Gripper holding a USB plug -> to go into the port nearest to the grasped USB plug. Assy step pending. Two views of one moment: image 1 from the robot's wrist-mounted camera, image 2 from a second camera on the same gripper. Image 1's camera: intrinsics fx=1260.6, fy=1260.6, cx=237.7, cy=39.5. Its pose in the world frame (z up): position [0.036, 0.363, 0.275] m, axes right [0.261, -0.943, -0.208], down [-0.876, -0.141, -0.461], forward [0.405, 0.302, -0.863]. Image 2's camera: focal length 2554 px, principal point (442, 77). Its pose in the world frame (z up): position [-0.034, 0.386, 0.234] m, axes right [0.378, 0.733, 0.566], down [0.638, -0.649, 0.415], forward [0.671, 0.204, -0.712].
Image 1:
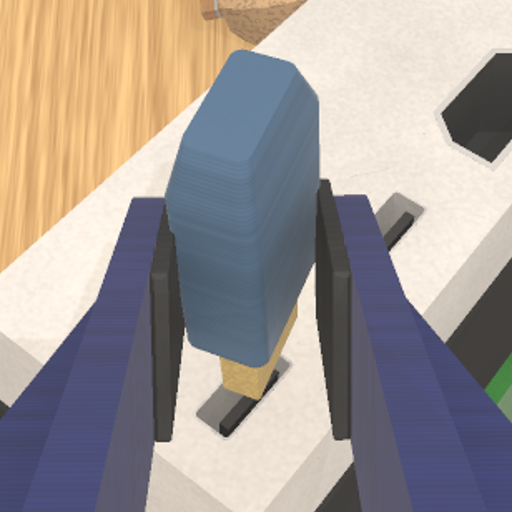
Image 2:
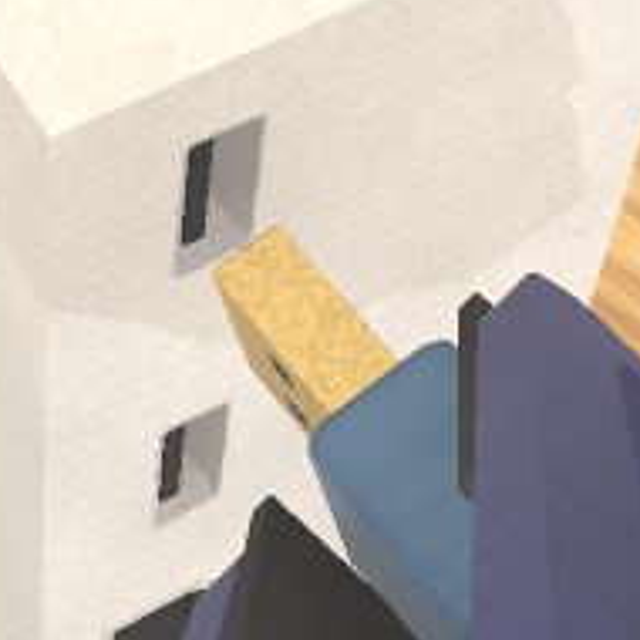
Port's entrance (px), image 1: (243, 389)
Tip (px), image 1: (261, 350)
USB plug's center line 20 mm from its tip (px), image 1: (252, 248)
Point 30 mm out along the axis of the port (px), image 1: (251, 233)
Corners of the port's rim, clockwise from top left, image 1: (259, 342), (291, 364), (226, 439), (194, 414)
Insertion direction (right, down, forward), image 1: [-0.02, 0.71, 0.70]
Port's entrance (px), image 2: (220, 196)
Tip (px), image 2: (262, 296)
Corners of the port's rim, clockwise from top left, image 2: (188, 147), (265, 112), (249, 242), (176, 276)
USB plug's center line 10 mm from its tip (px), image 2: (371, 423)
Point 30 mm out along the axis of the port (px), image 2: (532, 627)
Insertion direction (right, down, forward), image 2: [-0.56, -0.69, 0.46]
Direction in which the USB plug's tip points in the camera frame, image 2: [-0.61, -0.63, 0.48]
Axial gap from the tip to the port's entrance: 5.4 mm
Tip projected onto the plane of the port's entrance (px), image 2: (211, 226)
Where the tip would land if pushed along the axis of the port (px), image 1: (259, 375)
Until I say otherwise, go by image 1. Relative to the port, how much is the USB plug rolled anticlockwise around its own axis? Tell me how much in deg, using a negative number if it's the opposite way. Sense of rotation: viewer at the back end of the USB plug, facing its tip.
15
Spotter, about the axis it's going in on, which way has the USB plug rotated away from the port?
Counterclockwise
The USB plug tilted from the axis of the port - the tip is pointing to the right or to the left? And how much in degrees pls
5° right
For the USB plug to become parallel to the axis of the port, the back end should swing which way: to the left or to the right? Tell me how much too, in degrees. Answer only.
5° right
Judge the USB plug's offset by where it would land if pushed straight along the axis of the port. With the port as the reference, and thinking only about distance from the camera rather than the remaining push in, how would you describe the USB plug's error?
Further from the camera than the target
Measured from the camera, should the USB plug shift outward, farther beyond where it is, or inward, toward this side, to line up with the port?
Inward
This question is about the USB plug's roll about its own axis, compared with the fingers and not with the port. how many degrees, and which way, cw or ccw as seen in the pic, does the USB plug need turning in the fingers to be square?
23° ccw
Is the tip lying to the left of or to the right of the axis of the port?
Right
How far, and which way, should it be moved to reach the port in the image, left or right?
1.8 mm left
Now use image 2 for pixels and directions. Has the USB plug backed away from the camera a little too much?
Yes
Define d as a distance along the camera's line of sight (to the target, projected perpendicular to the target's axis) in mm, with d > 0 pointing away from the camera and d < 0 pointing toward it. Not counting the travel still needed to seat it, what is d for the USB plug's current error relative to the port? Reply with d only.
2.2
